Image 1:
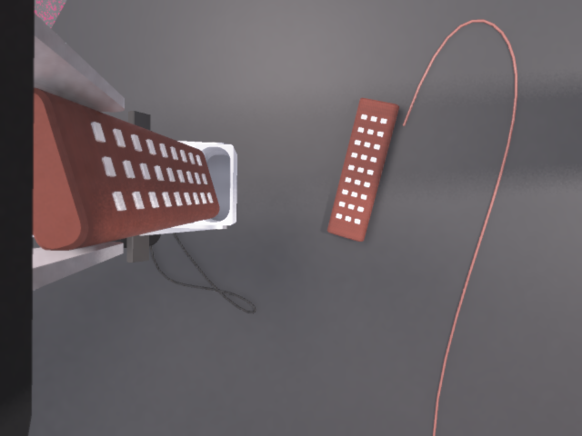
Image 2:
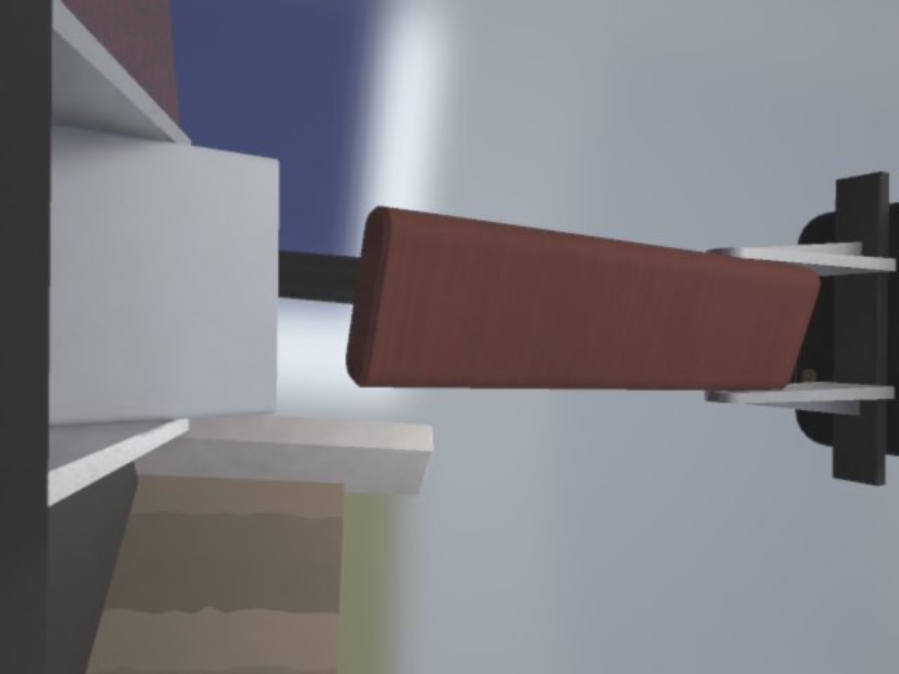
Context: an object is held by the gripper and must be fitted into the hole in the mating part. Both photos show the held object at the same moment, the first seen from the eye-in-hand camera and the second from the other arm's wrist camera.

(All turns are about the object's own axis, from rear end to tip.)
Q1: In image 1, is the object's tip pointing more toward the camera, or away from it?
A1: Away

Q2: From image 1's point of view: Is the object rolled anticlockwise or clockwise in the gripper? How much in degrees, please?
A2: Anticlockwise, 17 deg

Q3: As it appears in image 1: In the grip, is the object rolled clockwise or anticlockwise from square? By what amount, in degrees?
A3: Anticlockwise, 17 deg
